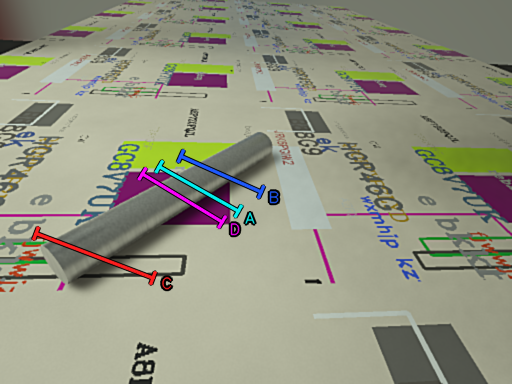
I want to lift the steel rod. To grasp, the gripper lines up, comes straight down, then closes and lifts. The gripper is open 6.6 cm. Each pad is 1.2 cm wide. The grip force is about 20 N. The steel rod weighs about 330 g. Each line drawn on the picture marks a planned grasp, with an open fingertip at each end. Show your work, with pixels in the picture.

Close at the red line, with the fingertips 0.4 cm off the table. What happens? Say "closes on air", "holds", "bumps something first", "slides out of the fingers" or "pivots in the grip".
Open fingertips: (35, 233) and (152, 278)
Way in: clear.
The fingers overlap it by 1.5 cm from their tips.
Width at the pads: 2.2 cm
Once gripped, the pads press on it about 15° from head-on.
Weight: about 330 g
Center of mass: (186, 188), 5.9 cm horizontally from the middle of where it's gripped
That's more twist than the pads can resist.
Answer: pivots in the grip
